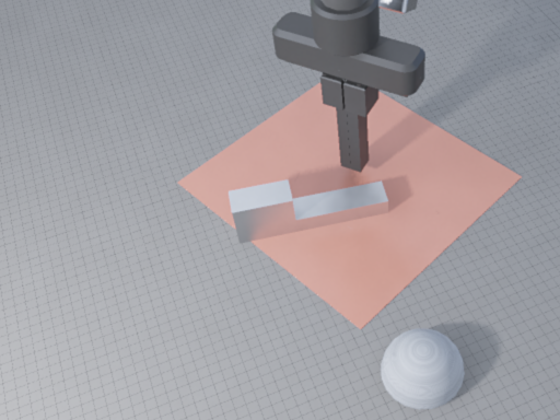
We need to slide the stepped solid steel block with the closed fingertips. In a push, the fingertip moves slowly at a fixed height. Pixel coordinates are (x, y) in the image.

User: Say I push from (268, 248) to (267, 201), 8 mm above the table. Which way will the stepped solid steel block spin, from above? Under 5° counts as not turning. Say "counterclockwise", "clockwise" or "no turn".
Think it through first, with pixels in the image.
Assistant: In the image, it goes mostly up.
The center of mass is at (293, 209). Projected to the push's height, it's at (294, 216).
The push's line passes left of the center of mass.
Pushing up, left of the center of mass, turns it clockwise.
Answer: clockwise
